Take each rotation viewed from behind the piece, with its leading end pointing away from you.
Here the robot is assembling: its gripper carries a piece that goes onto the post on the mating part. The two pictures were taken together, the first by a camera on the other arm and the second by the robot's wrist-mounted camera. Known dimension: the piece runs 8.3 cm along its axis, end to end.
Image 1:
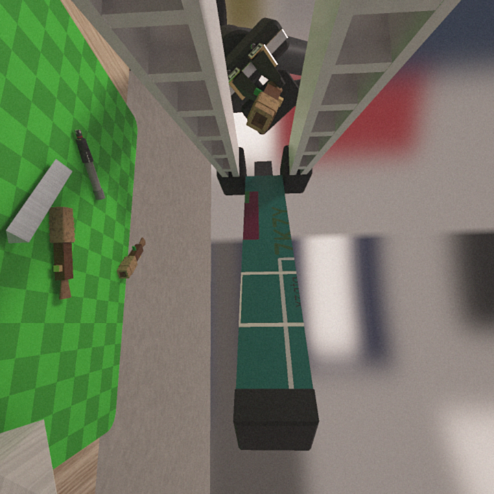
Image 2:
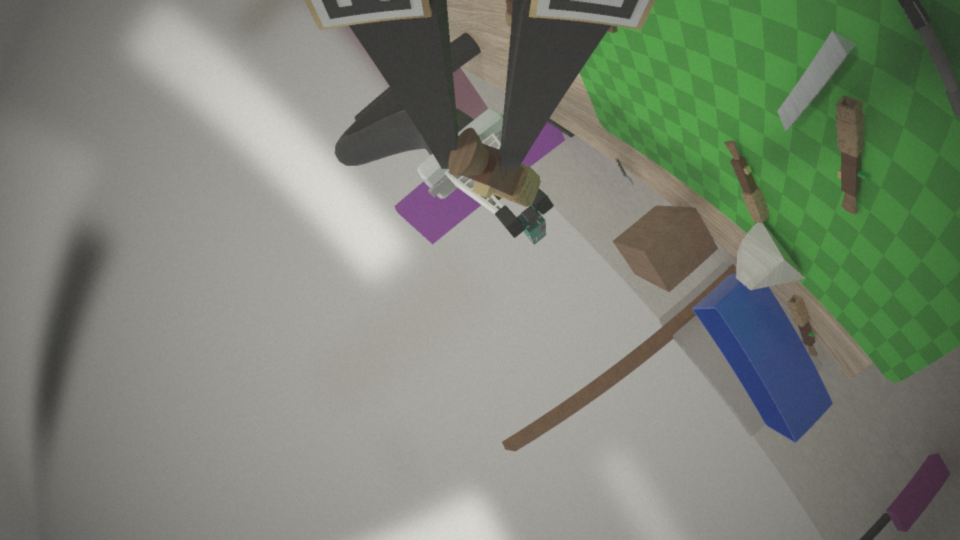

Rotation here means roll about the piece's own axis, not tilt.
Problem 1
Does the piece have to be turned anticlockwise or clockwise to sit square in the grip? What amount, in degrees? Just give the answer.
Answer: Anticlockwise, 23°
